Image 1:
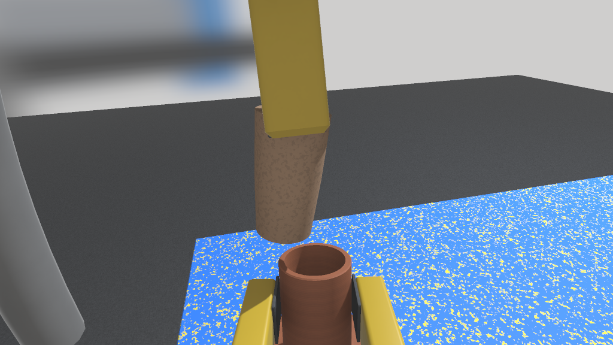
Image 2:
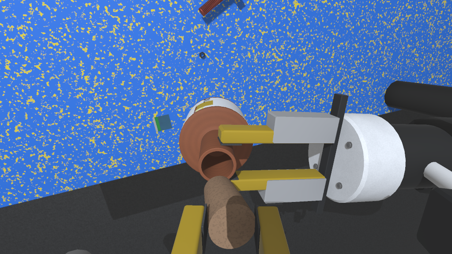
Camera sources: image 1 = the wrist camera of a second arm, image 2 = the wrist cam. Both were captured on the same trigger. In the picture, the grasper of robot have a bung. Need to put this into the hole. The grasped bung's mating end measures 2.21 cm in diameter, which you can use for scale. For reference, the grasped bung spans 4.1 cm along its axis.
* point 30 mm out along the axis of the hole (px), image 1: [312, 179]
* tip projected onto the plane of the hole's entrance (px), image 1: [285, 261]
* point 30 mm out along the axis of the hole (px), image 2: [218, 189]
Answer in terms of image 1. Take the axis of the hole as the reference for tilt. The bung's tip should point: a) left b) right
b
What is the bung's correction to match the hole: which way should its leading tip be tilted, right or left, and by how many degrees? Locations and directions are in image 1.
Right, 7 degrees
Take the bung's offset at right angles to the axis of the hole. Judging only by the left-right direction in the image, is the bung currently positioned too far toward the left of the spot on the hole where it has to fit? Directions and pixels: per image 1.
Yes
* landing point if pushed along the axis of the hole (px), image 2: [218, 179]
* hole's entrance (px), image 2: [217, 166]
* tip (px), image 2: [218, 189]
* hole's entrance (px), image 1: [314, 259]
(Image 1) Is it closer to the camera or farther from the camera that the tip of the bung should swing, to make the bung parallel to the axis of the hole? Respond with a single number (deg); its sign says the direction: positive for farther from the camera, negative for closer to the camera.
-8
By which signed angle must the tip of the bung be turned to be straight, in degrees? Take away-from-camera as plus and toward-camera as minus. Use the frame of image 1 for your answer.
-8°
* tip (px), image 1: [283, 228]
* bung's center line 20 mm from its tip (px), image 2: [224, 205]
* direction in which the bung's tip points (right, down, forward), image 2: [-0.19, -0.16, 0.97]
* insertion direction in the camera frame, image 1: [0.03, 0.97, 0.23]
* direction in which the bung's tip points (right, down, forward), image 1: [-0.10, 0.93, 0.36]
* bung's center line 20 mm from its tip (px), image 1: [288, 175]
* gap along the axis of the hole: 13.0 mm
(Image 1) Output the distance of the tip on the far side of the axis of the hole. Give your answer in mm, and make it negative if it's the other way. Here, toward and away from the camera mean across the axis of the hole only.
-0.8
